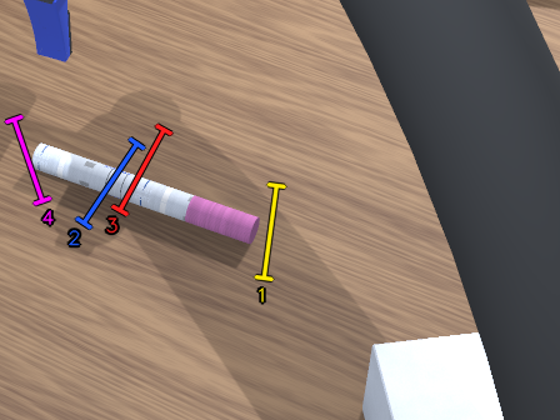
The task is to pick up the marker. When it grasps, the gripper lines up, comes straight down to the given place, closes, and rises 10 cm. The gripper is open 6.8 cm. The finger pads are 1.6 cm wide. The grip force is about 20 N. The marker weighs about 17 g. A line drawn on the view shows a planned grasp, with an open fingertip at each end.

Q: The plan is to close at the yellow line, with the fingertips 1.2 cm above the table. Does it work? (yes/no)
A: no
